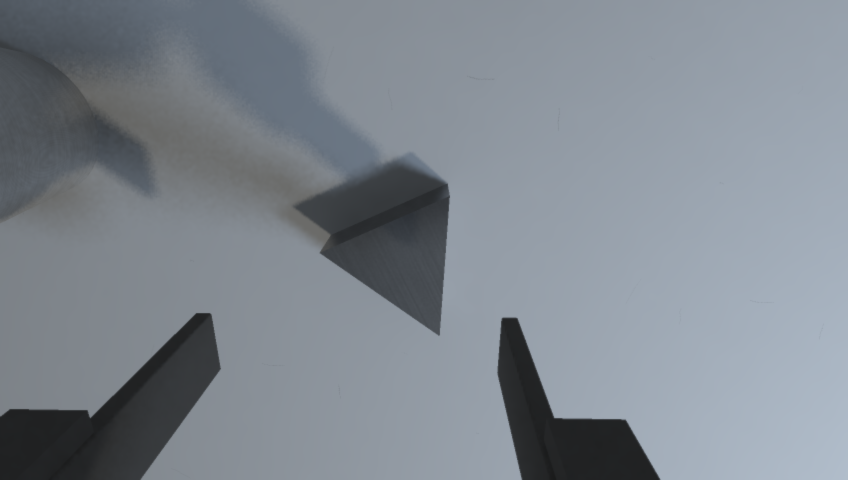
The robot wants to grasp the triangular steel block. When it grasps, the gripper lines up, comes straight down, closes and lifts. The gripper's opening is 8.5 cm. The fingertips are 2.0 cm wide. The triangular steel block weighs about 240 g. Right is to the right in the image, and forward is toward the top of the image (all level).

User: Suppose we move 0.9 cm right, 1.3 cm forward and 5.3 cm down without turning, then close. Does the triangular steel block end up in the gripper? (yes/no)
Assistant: yes
